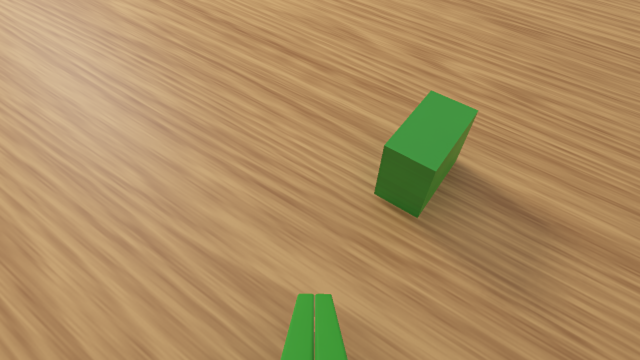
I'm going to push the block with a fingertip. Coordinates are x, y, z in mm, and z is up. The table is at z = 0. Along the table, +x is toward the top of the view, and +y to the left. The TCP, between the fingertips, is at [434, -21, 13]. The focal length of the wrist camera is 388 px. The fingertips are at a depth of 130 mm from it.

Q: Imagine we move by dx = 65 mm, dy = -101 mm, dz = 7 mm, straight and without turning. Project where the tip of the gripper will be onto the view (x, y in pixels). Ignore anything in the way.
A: [552, 147]

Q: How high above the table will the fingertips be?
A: 20 mm

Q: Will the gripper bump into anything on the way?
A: No
